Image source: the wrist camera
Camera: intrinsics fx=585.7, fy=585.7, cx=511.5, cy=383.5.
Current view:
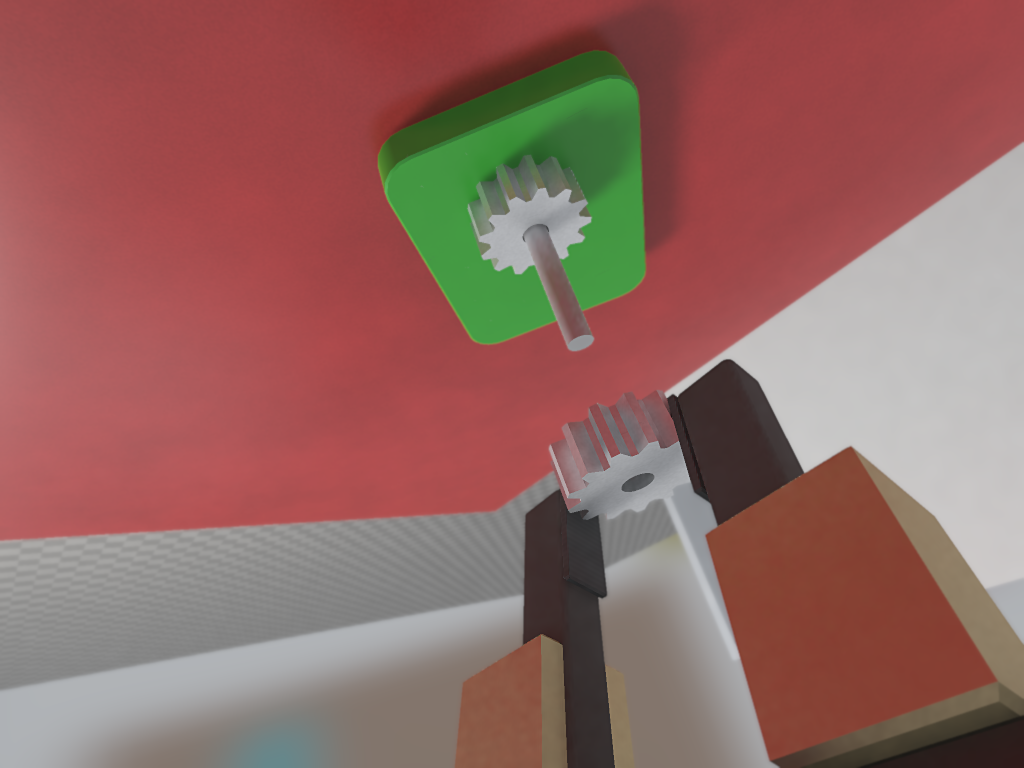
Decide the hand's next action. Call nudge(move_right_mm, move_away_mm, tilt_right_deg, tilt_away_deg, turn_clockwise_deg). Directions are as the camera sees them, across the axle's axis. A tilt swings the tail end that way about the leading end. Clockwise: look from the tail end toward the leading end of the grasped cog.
nudge(0.6, -0.4, -2, 9, 0)

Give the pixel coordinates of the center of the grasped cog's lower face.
[615, 435]

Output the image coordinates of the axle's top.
[580, 343]

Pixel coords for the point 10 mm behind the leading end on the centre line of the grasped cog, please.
[634, 474]

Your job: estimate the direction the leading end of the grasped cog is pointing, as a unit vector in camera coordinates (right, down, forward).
[-0.27, -0.76, 0.59]

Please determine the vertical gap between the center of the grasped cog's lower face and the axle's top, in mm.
24.2 mm

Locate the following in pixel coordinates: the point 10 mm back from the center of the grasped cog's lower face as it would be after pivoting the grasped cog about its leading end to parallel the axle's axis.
[633, 477]
